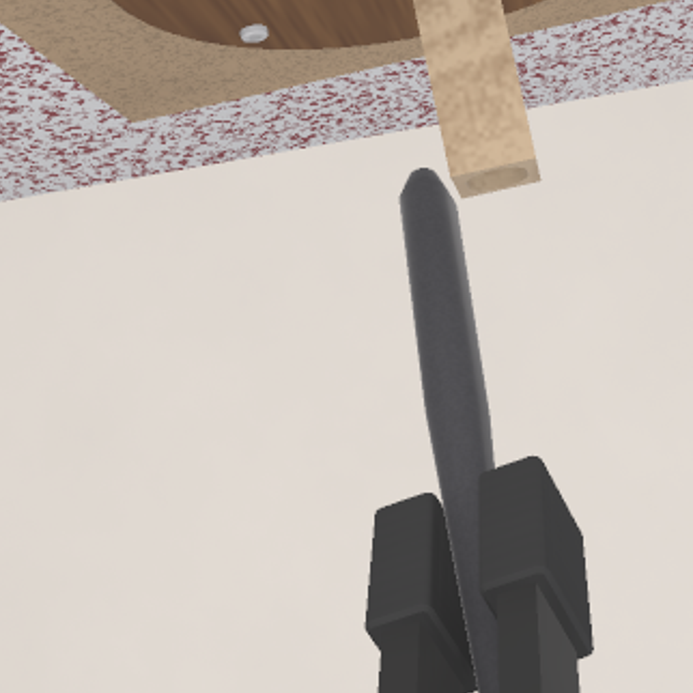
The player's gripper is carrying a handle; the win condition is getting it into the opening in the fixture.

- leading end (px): (425, 181)
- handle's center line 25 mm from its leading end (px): (446, 331)
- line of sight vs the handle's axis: 46°
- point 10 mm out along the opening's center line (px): (512, 247)
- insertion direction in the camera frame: [-0.21, -0.97, 0.16]
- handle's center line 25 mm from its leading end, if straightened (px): (463, 367)
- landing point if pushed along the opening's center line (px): (423, 171)
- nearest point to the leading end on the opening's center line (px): (499, 188)

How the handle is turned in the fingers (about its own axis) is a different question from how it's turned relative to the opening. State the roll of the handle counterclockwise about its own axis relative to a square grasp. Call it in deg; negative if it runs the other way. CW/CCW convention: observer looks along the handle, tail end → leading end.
0

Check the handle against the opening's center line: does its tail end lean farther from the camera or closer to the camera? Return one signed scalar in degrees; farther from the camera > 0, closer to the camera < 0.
-30

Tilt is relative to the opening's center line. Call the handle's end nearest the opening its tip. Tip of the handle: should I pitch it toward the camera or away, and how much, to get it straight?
Toward, 30°

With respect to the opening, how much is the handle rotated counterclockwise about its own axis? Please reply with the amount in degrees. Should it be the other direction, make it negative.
12

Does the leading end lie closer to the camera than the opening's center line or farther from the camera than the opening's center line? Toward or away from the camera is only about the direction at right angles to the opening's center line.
closer

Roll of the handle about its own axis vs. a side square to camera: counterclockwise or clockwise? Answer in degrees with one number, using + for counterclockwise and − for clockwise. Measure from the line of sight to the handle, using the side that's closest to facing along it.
19

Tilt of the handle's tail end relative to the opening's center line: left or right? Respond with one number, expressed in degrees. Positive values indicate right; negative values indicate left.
-2
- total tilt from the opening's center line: 30°
